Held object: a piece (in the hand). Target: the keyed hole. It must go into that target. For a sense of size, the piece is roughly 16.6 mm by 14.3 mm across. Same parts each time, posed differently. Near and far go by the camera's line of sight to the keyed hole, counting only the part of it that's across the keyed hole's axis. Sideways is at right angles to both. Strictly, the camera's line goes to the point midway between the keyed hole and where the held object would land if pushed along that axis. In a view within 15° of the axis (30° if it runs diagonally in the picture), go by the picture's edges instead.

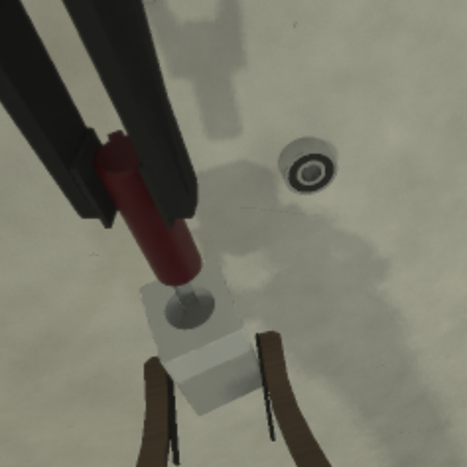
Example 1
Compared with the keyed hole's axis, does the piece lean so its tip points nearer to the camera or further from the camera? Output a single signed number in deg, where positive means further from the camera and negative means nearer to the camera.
0
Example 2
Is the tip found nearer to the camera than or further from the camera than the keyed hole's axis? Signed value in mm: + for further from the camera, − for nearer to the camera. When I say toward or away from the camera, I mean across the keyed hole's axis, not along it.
1.4
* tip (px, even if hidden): x=179, y=268
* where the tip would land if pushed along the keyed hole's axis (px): x=195, y=300

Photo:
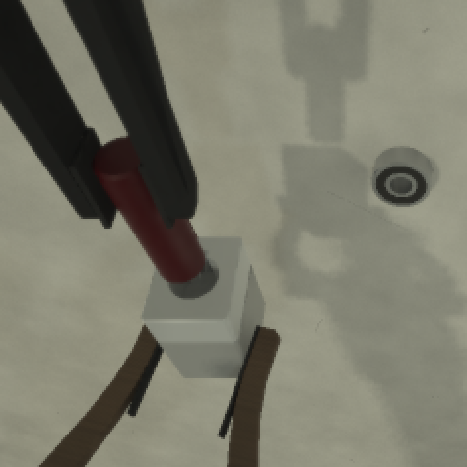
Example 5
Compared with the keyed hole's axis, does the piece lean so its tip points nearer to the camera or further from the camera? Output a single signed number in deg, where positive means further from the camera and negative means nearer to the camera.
1
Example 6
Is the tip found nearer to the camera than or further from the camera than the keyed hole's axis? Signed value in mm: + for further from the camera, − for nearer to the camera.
-1.6
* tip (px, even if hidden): x=183, y=264
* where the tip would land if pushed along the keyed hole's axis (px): x=192, y=282

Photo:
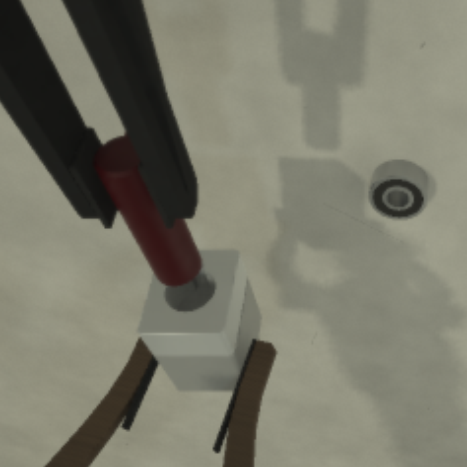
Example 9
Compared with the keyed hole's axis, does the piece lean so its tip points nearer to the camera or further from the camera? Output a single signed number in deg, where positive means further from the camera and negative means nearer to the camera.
0
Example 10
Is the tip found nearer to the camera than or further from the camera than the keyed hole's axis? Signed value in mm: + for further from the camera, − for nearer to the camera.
0.0
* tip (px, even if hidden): x=179, y=268
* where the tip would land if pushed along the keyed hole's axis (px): x=190, y=289

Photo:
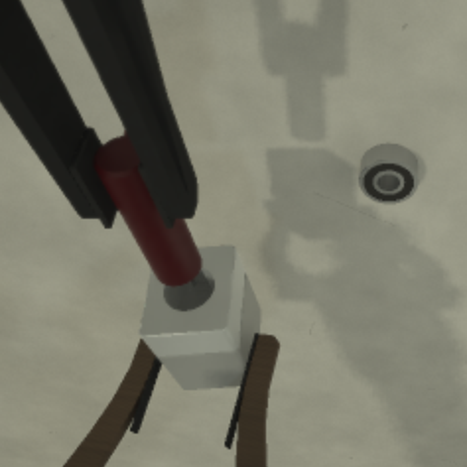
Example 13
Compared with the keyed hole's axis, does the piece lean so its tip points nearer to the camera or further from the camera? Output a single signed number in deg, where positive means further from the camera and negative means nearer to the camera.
-1
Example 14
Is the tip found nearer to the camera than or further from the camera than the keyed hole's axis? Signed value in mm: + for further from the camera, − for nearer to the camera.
0.7
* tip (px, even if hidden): x=179, y=268
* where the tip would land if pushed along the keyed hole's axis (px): x=189, y=286

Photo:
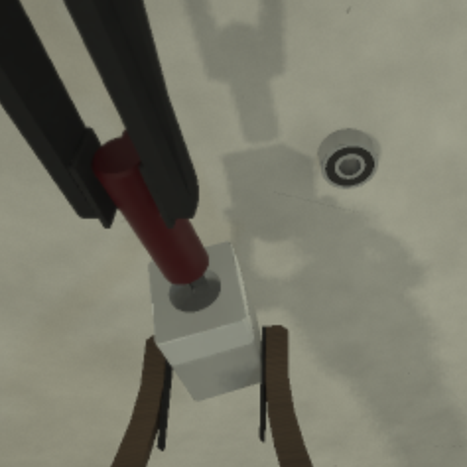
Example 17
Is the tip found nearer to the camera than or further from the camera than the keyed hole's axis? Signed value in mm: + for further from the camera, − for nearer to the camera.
2.8
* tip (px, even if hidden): x=187, y=266
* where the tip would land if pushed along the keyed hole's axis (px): x=194, y=281

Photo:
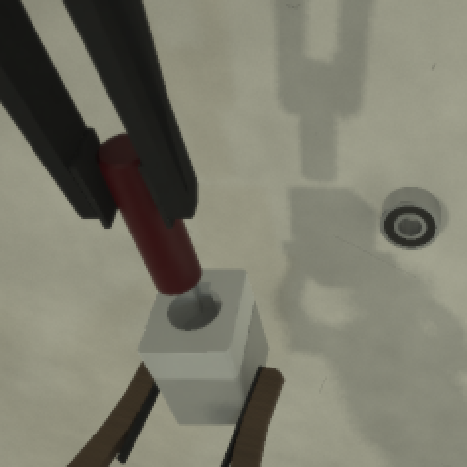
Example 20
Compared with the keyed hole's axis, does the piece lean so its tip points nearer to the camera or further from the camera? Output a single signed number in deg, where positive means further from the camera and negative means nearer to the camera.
0
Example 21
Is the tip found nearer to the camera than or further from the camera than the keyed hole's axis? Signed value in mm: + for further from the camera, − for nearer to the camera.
6.0
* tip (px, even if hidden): x=178, y=278
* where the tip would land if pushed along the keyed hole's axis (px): x=186, y=296

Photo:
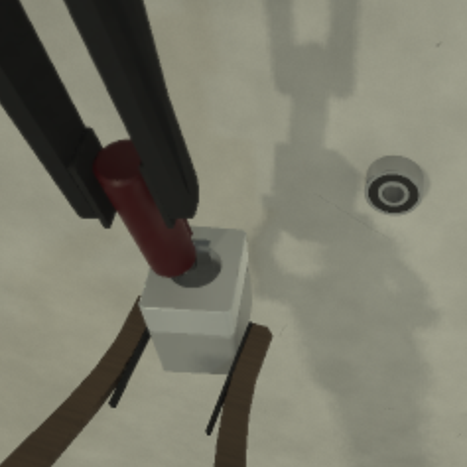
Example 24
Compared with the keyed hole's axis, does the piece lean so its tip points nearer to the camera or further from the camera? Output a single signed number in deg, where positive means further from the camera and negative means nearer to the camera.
5
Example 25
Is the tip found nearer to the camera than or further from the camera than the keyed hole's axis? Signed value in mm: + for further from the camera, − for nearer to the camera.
2.5
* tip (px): x=173, y=258
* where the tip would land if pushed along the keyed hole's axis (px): x=175, y=264
